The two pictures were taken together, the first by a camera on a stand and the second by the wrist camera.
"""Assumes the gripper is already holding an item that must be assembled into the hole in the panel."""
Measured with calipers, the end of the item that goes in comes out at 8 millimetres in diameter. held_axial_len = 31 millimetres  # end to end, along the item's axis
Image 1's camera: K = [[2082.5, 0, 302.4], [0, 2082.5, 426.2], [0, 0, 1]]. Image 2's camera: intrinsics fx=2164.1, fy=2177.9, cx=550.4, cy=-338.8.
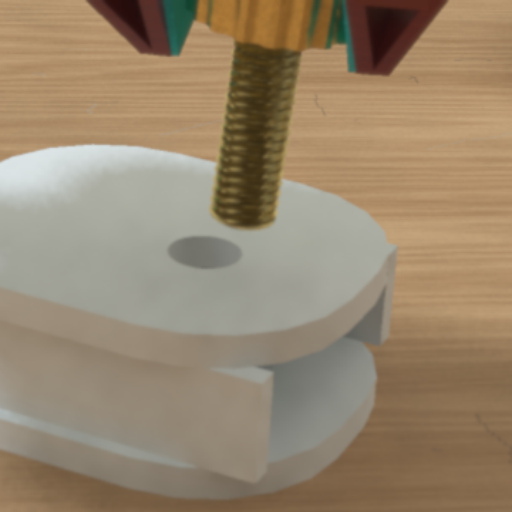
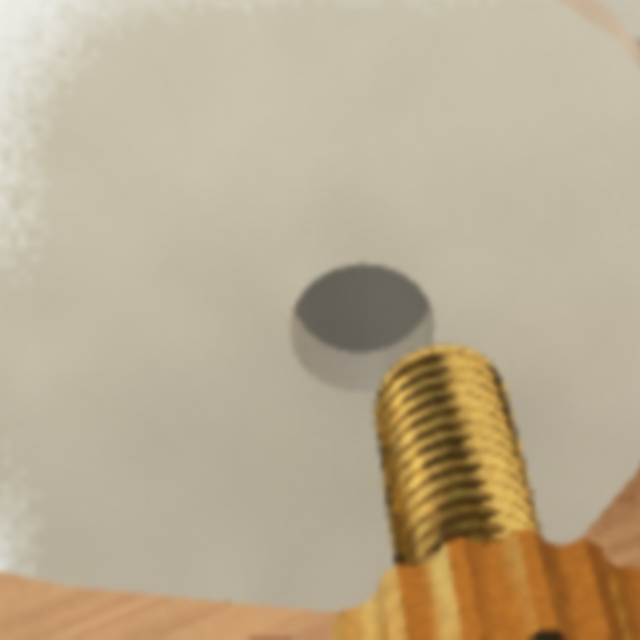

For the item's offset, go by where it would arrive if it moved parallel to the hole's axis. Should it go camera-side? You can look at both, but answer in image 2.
Yes.

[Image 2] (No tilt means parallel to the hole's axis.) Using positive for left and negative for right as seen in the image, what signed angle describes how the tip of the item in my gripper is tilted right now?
5°

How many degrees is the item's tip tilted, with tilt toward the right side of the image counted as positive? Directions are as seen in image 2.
-5°

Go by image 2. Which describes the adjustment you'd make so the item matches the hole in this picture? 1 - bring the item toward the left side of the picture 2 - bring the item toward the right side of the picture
1

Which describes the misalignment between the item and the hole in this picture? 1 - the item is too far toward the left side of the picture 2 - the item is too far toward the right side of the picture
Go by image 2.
2
